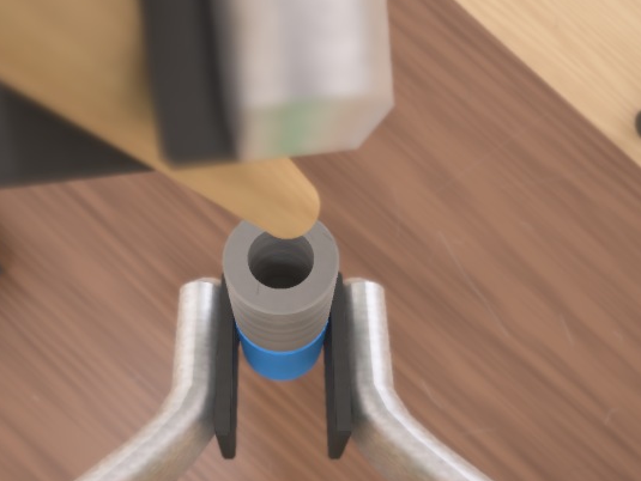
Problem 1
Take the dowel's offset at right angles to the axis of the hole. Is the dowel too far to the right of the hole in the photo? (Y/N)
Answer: Y
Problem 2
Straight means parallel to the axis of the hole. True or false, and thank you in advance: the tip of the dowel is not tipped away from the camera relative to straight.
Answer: False
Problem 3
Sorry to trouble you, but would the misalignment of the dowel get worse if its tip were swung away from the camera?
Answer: Yes
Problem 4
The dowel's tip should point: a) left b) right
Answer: a
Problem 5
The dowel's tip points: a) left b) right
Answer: b
